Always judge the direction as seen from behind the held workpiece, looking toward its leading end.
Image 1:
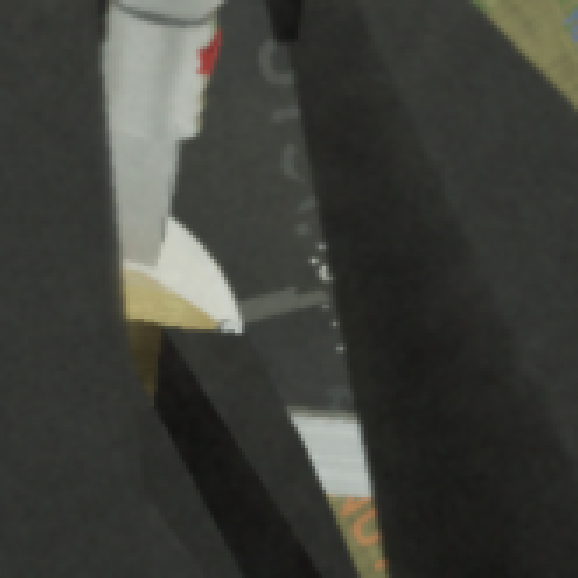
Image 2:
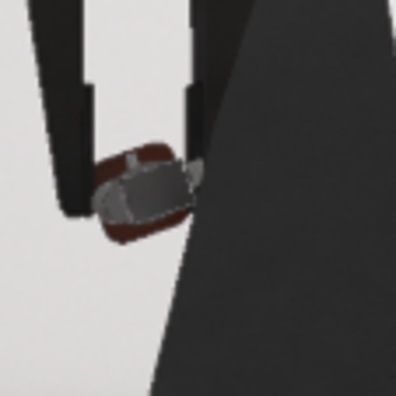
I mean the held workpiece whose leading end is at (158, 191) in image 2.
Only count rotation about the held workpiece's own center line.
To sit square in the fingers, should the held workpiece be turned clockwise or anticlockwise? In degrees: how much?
17° anticlockwise
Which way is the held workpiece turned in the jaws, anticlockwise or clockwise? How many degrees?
17° clockwise
